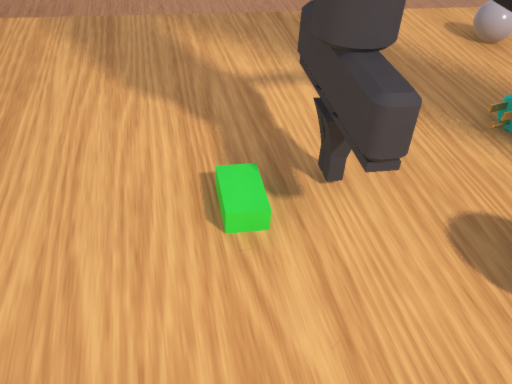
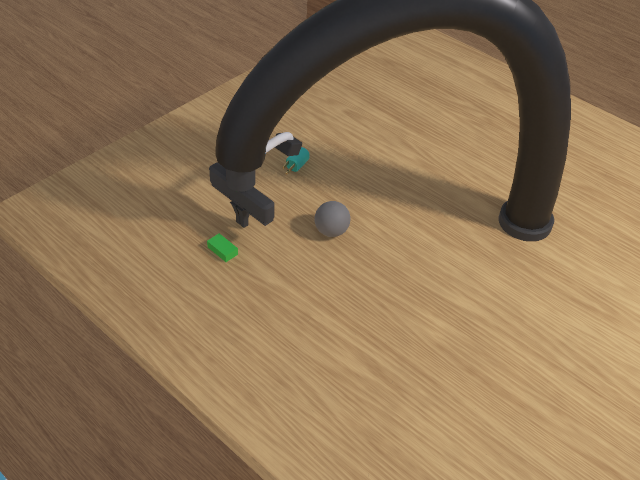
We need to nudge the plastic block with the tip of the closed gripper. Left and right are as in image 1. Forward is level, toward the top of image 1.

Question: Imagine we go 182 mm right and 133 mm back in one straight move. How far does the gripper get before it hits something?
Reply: About 103 mm
